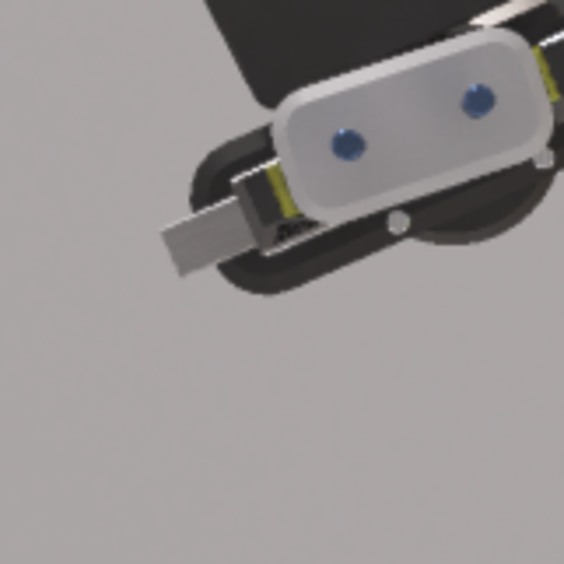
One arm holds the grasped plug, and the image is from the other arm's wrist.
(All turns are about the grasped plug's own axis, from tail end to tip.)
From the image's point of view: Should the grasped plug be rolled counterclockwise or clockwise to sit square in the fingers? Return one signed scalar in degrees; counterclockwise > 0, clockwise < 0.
5.2

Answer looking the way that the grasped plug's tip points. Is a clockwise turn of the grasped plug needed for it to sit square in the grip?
Yes
